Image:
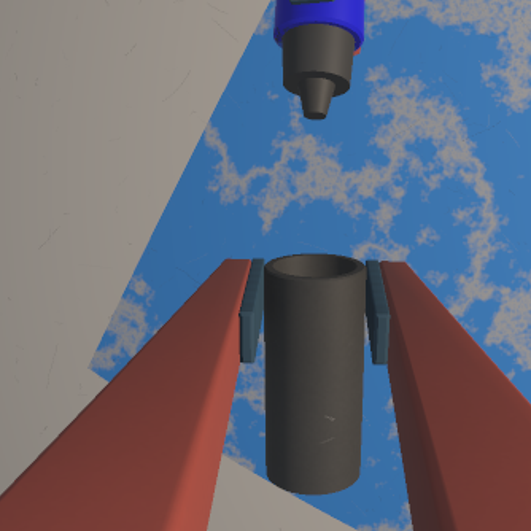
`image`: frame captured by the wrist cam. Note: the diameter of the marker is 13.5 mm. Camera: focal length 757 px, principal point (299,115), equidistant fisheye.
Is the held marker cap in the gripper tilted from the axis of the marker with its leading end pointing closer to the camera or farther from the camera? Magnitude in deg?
Closer, 25 degrees
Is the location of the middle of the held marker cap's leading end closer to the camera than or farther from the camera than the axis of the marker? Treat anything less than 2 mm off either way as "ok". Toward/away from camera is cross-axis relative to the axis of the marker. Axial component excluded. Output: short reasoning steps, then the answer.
Leading end at (315,265), marker at (315,116)
Gap along the axis ≈ 26.9 mm
Pushed straight on, it lands at (321,113)
Its miss has a component of 2.7 px closer to the camera
Scale that way ≈ 2.1 px/mm
Offset = 2.7 / 2.1 = 1.3 mm
Answer: ok
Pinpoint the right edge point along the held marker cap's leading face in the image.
(366,265)
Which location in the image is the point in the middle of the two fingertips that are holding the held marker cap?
(314,280)
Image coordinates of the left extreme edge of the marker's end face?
(303,115)
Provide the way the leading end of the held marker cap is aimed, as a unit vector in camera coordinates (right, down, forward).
[0.00, -1.00, -0.07]
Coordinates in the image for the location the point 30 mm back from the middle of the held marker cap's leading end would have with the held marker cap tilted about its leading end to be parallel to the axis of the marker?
(306,448)
